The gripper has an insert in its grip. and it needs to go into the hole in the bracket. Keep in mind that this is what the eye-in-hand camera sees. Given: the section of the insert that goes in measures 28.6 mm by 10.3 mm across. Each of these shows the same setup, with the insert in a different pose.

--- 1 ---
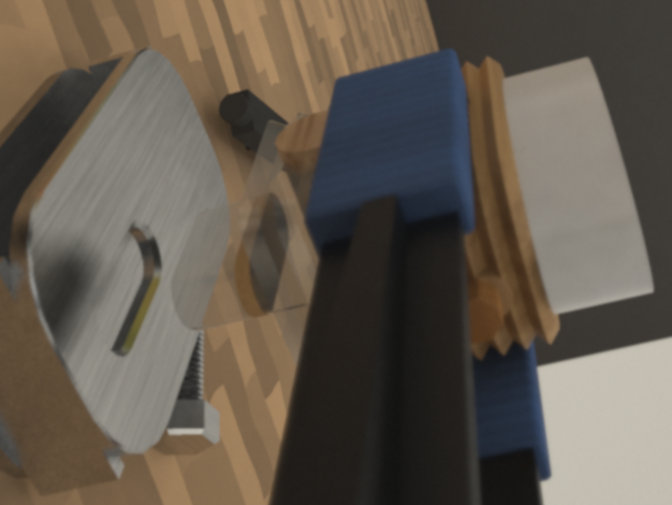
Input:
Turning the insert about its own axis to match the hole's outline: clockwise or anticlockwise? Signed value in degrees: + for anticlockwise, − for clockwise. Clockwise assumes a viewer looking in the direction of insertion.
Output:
0
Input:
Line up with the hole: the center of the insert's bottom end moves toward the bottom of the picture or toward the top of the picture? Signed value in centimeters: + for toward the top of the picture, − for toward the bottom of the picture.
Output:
-0.01

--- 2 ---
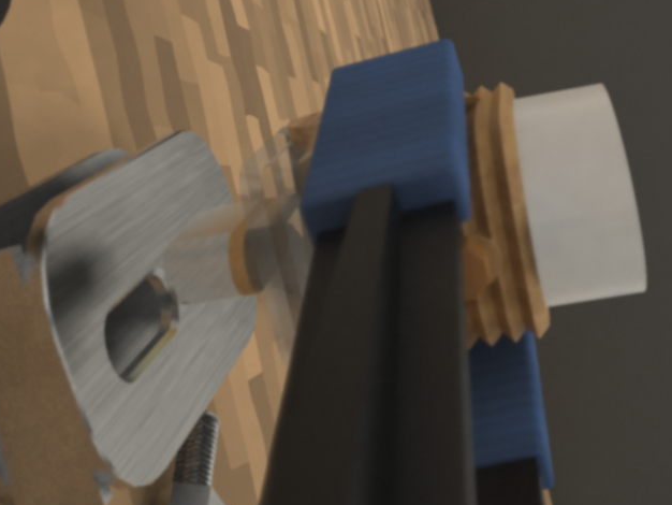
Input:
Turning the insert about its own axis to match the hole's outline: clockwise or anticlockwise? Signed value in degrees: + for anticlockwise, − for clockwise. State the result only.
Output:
-1
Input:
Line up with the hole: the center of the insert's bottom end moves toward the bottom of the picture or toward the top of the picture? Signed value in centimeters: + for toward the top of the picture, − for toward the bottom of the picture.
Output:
-0.89

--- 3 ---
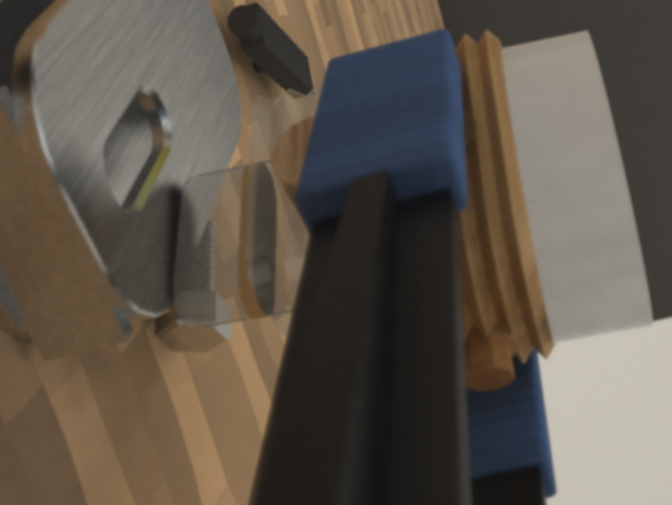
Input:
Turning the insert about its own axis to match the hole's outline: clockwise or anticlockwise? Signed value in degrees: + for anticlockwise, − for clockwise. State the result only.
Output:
-24
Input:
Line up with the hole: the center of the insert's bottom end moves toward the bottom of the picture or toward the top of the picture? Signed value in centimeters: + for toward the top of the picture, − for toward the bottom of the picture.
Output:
1.84

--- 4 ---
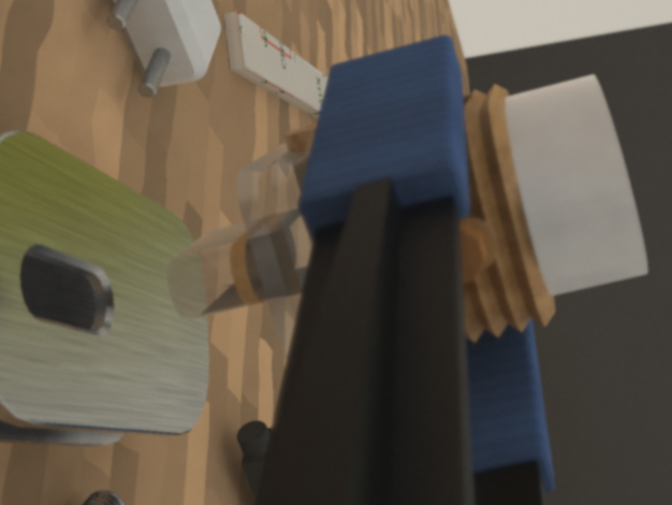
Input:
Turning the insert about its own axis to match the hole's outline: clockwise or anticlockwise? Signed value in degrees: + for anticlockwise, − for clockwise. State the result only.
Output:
-26
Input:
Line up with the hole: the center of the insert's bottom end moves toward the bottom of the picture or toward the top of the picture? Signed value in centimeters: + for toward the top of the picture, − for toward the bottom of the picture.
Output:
0.00
